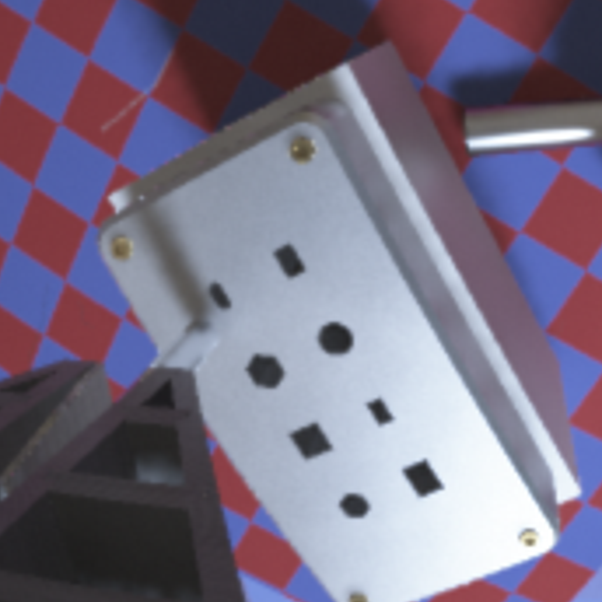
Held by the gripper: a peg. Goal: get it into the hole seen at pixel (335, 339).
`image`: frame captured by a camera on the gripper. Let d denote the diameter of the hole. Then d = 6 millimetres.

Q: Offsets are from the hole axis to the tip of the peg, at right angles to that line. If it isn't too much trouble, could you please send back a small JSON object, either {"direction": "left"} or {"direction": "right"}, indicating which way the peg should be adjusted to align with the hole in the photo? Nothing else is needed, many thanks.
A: {"direction": "right"}
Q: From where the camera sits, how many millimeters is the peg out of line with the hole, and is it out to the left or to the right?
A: 21.4 mm, to the left
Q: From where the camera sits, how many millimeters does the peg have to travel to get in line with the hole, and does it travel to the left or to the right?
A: 21.4 mm, to the right
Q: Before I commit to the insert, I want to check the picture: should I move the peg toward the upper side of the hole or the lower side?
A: Move it toward the lower side in the picture.
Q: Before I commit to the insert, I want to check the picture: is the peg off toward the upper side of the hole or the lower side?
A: It's off toward the upper side in the picture.
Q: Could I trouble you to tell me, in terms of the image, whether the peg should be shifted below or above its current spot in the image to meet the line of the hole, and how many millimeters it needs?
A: Below, 1.5 mm
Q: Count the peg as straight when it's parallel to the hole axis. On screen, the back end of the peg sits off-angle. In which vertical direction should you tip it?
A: Down
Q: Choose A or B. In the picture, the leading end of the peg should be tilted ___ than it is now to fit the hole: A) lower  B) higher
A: B
